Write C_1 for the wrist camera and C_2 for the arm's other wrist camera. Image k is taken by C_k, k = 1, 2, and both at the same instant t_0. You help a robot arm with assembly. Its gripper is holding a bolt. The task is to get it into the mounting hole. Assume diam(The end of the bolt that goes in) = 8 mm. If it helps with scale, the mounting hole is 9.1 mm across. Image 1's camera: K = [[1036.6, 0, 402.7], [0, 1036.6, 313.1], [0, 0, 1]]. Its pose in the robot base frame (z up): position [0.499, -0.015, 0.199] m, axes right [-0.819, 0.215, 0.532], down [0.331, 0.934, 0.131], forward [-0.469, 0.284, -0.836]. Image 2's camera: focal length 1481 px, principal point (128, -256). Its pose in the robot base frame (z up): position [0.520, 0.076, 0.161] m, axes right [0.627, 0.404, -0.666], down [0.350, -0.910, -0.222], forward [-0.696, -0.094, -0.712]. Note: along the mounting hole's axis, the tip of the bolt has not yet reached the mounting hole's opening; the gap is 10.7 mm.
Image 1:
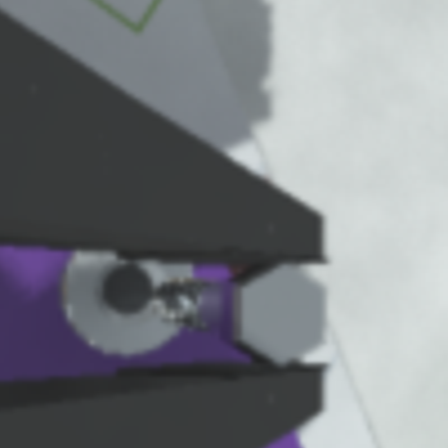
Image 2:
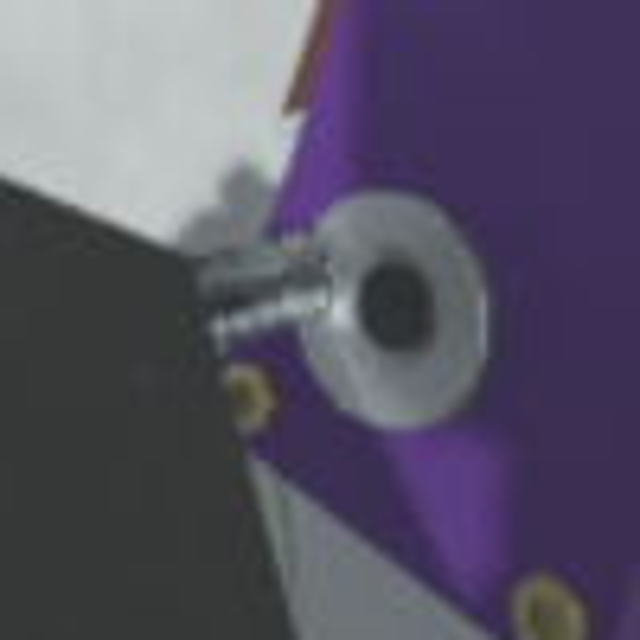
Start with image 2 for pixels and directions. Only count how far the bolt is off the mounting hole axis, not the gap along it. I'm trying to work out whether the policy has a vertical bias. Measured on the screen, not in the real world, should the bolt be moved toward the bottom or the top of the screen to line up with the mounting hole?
Bottom

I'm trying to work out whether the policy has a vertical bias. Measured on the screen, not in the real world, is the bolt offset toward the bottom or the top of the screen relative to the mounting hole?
Top

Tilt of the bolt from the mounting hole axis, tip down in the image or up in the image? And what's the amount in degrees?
6.4° up
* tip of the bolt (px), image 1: (175, 301)
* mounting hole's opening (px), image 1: (131, 290)
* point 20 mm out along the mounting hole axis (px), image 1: (172, 304)
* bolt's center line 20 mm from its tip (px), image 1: (212, 305)
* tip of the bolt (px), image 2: (304, 274)
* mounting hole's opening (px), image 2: (383, 307)
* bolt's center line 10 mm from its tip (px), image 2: (240, 291)
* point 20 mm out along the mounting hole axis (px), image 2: (264, 318)
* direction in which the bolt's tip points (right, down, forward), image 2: [0.68, 0.11, 0.73]
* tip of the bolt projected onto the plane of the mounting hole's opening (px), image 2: (365, 271)
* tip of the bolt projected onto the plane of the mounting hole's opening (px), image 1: (153, 293)
